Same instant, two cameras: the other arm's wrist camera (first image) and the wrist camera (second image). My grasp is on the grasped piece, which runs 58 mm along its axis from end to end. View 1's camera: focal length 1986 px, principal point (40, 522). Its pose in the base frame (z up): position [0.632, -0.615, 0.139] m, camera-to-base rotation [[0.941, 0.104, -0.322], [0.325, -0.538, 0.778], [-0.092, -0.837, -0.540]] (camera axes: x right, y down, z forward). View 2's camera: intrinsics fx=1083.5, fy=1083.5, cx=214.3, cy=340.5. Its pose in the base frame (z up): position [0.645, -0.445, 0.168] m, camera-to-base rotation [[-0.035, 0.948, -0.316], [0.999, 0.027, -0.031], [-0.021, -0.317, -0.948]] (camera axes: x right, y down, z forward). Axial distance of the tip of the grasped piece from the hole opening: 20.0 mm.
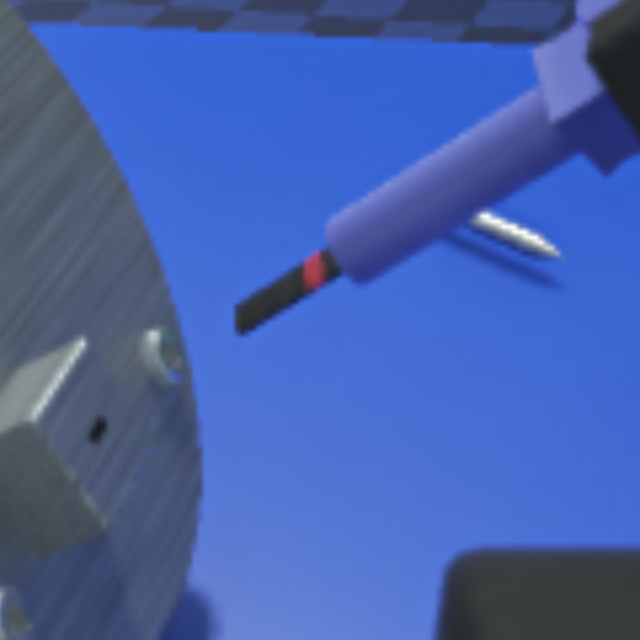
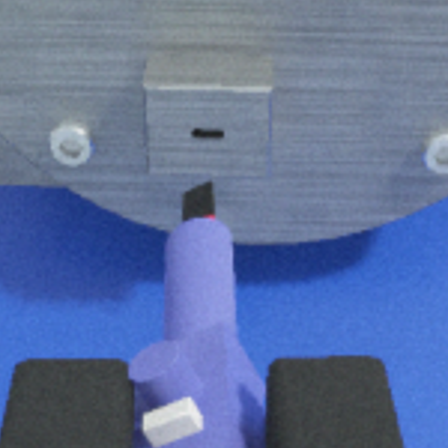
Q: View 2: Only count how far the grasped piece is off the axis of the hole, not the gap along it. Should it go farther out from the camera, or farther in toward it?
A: Farther out from the camera, 4 mm.

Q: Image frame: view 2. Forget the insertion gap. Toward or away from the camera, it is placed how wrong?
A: Too much toward the camera

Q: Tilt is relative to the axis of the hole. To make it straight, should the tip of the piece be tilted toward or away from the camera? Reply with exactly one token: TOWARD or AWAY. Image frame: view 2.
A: TOWARD

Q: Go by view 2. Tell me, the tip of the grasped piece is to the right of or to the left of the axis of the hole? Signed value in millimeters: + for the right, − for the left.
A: -1

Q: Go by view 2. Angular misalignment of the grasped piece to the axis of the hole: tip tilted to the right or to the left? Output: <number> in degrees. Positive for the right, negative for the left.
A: -3

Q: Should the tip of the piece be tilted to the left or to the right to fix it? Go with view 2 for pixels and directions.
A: The tip should be tilted to the right.

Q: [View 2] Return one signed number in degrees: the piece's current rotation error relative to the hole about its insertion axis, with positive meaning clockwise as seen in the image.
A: -26
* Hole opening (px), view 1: (98, 430)
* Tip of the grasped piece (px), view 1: (237, 321)
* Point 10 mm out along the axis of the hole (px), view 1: (177, 394)
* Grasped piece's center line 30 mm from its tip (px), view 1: (505, 153)
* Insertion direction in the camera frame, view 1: [-0.77, 0.33, 0.55]
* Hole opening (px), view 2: (207, 133)
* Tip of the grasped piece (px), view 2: (198, 188)
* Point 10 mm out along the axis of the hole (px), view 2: (204, 173)
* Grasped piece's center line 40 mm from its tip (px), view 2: (200, 398)
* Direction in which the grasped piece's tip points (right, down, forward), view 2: [-0.02, -0.58, 0.81]
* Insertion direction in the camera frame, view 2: [0.04, -0.66, 0.75]
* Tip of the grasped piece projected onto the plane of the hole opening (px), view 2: (206, 106)
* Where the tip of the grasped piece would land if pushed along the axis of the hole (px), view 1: (74, 399)

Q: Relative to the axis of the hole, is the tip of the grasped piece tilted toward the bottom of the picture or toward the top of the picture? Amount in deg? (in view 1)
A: Down, 6°

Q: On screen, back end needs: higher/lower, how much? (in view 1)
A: Lower, 6°
